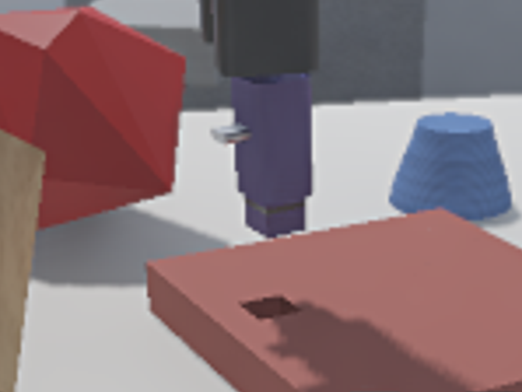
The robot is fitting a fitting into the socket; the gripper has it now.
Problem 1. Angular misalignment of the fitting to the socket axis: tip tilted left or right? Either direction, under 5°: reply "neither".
neither
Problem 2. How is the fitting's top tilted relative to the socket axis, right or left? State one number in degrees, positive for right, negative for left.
-1
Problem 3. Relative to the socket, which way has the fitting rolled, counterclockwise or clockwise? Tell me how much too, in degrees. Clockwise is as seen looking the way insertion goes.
Hard to tell from this view: probably between 10° clockwise and 27° counterclockwise. I'd look again from closer, or from another side.
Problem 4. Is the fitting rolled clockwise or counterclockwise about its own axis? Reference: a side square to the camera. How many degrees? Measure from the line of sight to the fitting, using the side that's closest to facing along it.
Can't tell exactly from this view: somewhere between 16° counterclockwise and 52° counterclockwise. A closer look or another angle would help.
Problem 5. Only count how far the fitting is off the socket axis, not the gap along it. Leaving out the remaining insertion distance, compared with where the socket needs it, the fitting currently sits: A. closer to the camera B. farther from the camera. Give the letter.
B
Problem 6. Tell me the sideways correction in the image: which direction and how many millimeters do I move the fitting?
Left, 1.1 mm
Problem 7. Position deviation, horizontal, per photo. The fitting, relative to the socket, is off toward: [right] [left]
Right
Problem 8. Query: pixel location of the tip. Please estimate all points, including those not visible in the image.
(276,228)
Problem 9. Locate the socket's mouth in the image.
(270,307)
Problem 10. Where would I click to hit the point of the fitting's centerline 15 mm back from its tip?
(272,138)
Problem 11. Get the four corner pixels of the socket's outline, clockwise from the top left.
(237,303), (280,294), (303,311), (259,320)
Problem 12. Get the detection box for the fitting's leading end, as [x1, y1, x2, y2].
[245, 217, 306, 239]
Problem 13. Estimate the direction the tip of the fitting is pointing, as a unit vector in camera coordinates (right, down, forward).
[0.02, 0.86, 0.50]
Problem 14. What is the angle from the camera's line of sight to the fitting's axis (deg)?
70
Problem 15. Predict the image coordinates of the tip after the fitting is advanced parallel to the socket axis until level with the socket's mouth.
(276,294)
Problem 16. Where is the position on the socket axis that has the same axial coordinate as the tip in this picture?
(269,240)
